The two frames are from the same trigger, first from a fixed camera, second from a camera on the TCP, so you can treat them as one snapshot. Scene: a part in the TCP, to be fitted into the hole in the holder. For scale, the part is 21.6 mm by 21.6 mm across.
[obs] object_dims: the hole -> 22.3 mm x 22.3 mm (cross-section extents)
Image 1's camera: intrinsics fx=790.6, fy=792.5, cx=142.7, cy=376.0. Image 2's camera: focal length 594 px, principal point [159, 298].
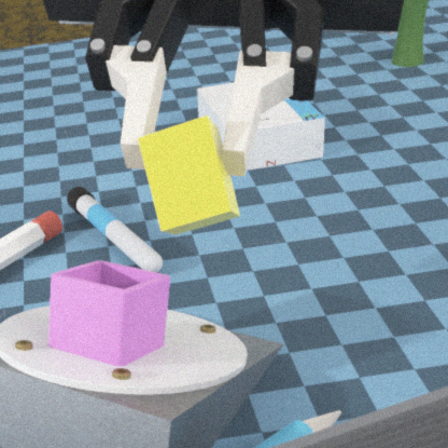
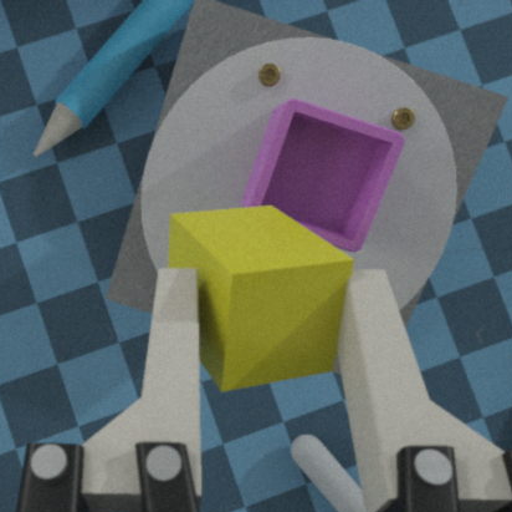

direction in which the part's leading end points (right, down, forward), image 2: [-0.32, -0.44, 0.84]
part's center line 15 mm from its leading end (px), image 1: [190, 175]
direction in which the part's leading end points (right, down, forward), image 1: [0.25, 0.97, 0.06]
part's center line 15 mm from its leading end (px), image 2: [250, 292]
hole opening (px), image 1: [112, 274]
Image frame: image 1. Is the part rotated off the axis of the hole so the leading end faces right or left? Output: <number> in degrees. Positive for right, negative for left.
19
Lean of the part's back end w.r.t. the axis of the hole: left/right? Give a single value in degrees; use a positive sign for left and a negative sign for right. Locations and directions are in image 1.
19
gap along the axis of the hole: 15.8 mm
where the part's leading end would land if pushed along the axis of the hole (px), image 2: [216, 247]
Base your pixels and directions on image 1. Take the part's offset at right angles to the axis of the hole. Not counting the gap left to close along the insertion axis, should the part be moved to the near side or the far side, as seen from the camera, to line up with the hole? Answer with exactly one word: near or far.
near
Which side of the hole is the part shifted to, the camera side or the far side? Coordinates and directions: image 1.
The far side, 11.0 mm.
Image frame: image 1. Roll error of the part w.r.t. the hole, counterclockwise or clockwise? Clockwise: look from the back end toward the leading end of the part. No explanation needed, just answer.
counterclockwise
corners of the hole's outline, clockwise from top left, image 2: [294, 111], [392, 143], [353, 241], [259, 210]
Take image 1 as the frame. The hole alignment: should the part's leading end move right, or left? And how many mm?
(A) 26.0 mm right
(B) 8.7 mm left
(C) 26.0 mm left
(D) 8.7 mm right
C
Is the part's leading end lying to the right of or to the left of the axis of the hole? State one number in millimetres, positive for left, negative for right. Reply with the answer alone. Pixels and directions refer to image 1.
-26.0
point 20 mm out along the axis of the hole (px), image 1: [116, 208]
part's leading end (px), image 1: [201, 223]
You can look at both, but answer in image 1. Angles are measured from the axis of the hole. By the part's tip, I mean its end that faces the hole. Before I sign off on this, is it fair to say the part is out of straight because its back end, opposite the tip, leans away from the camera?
Yes
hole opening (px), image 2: [324, 177]
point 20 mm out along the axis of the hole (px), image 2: [345, 183]
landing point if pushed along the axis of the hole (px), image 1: [196, 273]
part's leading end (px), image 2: [218, 260]
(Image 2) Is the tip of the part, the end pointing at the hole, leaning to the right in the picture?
No
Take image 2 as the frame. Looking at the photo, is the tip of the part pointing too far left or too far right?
It's pointing too far left.
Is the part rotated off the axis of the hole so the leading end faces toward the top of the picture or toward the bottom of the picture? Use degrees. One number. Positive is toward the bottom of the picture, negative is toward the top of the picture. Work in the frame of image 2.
-13
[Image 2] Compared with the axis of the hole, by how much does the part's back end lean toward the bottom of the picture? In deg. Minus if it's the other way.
13
